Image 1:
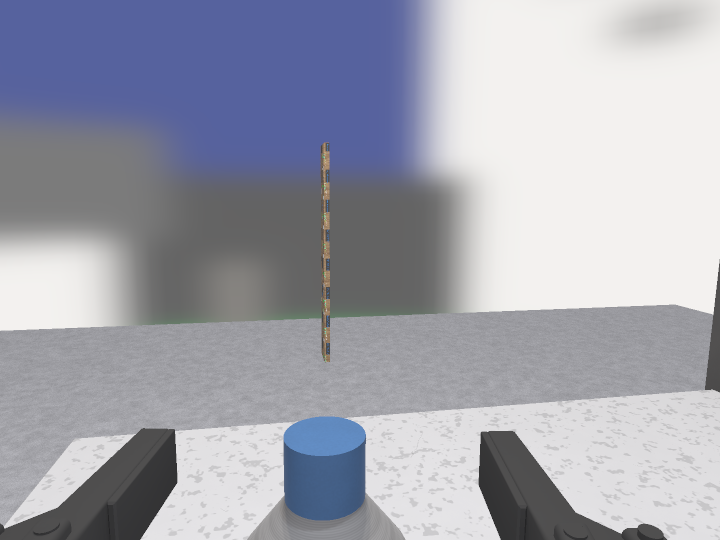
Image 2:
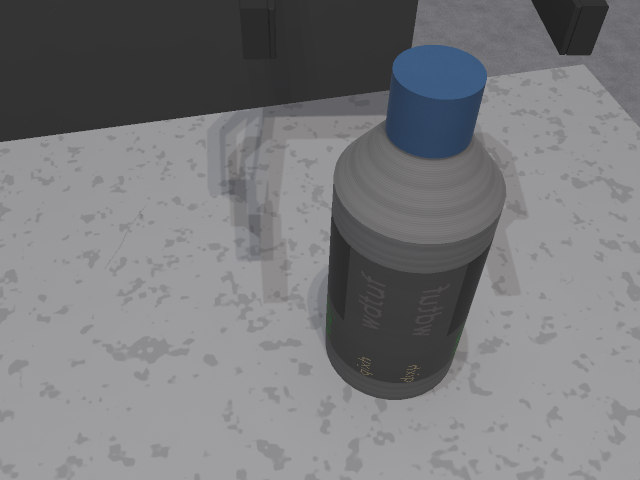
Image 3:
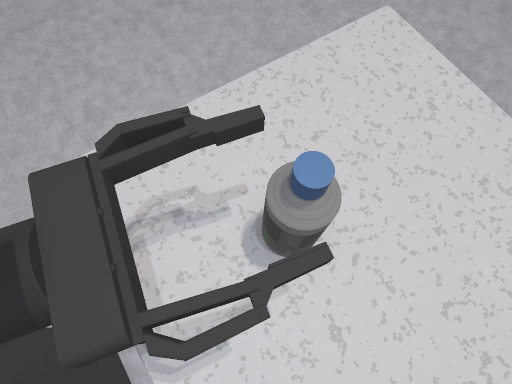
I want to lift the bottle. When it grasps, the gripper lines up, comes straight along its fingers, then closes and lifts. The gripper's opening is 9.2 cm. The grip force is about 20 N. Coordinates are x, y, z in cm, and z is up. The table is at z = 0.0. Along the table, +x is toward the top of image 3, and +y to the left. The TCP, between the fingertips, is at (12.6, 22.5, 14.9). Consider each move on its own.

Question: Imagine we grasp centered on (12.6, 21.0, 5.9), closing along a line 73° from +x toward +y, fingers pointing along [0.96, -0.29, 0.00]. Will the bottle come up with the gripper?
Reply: Yes

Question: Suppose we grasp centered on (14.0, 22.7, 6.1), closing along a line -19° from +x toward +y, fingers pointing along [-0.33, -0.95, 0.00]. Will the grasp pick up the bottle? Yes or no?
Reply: No

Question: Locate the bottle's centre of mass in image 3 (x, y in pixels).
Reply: (296, 211)

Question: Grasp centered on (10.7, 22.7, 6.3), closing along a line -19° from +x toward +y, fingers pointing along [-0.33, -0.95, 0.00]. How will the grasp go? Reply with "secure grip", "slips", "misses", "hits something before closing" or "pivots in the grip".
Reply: hits something before closing

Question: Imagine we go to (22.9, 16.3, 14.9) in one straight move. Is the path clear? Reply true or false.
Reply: false

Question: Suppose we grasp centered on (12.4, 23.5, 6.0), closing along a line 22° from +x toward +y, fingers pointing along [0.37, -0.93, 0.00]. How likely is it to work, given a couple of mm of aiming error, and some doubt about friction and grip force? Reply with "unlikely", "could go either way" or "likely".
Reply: unlikely

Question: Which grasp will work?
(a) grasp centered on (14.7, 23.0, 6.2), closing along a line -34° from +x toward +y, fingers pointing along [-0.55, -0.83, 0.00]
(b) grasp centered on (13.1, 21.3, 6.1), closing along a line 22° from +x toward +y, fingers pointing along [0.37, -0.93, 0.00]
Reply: (b)

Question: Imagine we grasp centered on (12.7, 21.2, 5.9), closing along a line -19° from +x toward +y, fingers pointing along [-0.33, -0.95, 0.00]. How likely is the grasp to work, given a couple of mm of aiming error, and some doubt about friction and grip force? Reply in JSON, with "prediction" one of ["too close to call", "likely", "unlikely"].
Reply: {"prediction": "likely"}

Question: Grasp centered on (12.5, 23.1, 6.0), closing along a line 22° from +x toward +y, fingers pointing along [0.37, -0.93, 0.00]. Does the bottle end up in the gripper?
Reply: No

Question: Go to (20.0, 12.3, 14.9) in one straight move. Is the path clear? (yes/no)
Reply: no
